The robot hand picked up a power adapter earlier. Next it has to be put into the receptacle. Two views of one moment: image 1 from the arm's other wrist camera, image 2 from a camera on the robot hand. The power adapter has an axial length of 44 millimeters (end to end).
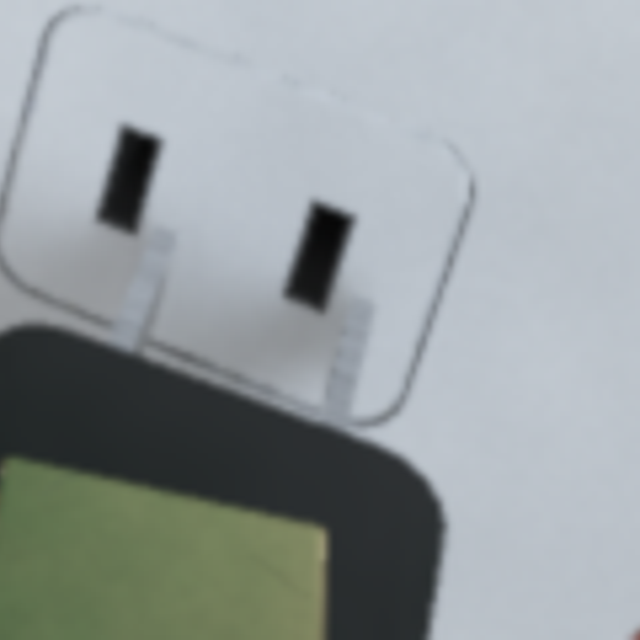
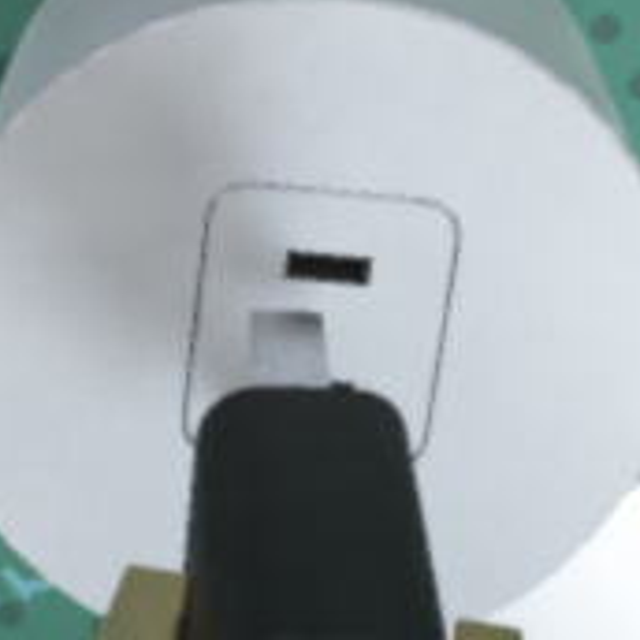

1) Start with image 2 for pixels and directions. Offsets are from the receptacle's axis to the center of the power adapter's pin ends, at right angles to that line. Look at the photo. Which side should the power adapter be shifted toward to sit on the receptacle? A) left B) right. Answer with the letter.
B

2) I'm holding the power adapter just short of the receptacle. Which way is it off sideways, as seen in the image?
Left.

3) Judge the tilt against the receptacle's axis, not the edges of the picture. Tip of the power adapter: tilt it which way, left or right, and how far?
3° to the right

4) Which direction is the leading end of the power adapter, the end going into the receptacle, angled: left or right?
left

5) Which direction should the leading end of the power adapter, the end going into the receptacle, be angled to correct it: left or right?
right

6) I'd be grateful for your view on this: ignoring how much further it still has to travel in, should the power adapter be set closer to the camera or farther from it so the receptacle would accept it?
closer

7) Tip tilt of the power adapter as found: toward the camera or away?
As found, the tip is tilted 2° toward the camera.

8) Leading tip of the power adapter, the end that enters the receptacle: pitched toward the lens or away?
Toward the lens

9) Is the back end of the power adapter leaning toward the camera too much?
No
